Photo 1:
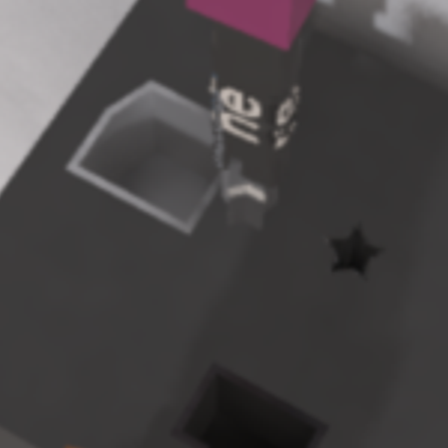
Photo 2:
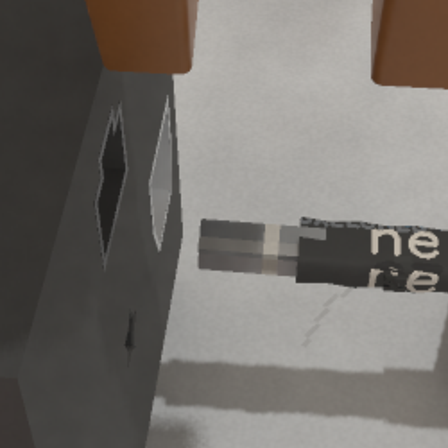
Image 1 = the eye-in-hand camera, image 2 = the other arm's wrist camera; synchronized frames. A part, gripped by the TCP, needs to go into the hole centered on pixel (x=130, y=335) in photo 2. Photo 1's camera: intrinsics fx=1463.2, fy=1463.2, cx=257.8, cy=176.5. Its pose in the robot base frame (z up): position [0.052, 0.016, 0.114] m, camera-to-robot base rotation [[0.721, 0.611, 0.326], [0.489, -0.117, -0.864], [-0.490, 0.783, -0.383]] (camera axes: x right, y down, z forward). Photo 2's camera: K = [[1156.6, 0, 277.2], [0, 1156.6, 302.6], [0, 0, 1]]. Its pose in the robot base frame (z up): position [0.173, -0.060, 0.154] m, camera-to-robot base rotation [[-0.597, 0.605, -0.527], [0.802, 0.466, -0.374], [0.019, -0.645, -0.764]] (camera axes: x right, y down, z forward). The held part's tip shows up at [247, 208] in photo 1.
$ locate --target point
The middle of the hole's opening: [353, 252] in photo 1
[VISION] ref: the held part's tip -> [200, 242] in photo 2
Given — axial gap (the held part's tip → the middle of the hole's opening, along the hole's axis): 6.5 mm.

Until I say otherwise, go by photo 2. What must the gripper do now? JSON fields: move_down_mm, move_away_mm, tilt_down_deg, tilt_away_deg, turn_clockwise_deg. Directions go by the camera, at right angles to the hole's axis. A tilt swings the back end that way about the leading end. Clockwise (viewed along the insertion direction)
{"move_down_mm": 11.2, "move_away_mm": -4.5, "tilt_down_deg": -1, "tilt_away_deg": -2, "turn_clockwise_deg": 3}
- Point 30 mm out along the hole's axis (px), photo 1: [381, 128]
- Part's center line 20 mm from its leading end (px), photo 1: [253, 116]
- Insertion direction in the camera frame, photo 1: [-0.03, 0.43, 0.90]
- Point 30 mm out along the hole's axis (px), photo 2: [399, 354]
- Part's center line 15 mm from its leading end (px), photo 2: [329, 252]
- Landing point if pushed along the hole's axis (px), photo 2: [143, 238]
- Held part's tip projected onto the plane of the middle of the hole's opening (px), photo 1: [246, 232]
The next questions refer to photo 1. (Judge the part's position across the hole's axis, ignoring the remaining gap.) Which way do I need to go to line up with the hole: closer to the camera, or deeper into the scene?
Closer to the camera.
